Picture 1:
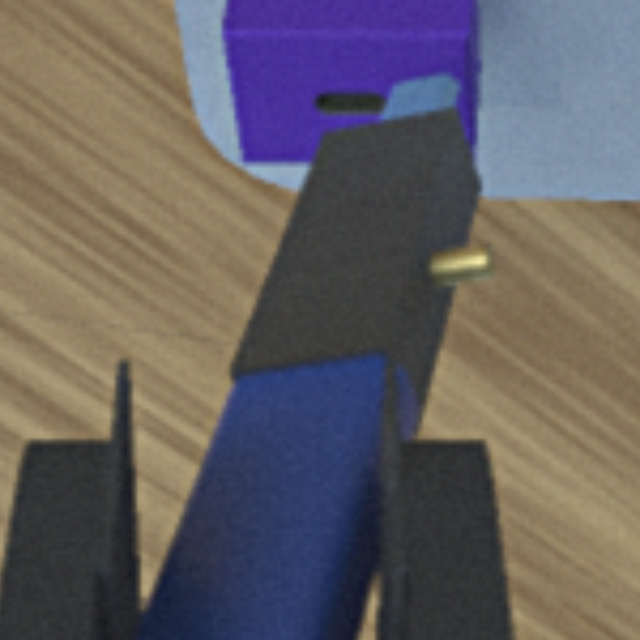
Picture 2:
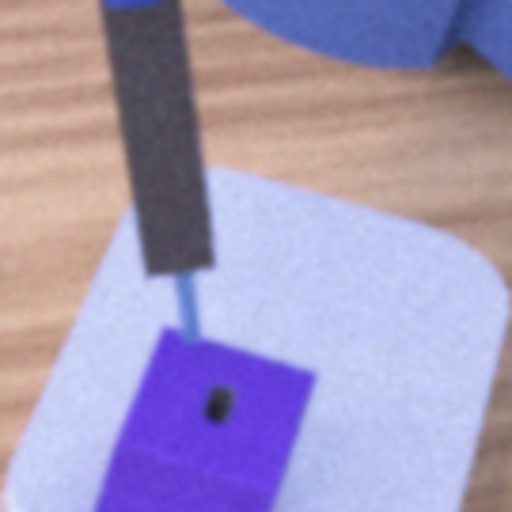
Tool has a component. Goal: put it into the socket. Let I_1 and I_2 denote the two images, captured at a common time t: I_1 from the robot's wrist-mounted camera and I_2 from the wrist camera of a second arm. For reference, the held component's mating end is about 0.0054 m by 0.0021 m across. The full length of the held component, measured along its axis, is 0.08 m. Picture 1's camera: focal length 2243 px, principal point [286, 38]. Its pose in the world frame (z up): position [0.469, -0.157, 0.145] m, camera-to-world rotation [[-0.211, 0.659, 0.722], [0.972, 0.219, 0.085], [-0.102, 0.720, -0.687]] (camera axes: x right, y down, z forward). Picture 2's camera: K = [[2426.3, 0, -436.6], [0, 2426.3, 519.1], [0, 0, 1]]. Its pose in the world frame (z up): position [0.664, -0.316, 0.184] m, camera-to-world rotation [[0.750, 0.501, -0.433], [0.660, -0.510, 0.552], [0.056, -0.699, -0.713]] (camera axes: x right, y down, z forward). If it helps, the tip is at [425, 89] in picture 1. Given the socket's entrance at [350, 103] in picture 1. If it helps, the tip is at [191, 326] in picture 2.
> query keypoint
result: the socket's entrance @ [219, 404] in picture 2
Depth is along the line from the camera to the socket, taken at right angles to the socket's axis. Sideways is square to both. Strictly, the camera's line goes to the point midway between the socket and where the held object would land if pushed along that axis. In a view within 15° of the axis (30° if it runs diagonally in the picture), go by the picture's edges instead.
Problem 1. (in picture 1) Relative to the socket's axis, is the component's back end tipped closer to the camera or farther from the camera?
closer
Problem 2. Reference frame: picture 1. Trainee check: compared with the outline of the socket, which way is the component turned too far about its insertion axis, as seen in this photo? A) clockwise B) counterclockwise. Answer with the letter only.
B
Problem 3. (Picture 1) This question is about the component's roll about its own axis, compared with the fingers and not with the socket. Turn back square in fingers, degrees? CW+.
+18°
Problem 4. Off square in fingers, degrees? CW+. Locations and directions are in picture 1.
-18°
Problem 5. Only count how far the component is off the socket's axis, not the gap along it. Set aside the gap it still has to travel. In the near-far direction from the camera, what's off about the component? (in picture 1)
It's too near the camera.
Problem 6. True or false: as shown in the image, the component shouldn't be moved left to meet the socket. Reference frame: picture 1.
False
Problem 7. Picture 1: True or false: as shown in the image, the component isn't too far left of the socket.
True
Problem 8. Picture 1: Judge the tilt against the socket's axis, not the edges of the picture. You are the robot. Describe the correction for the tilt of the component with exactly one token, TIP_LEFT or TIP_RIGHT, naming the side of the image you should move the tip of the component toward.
TIP_LEFT
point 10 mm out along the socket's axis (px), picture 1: [340, 198]
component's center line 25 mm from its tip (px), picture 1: [369, 260]
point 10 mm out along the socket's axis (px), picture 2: [245, 327]
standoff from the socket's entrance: 3.1 mm
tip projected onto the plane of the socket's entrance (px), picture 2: [184, 349]
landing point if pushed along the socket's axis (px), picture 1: [427, 61]
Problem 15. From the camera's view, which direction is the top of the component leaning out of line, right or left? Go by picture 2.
Left
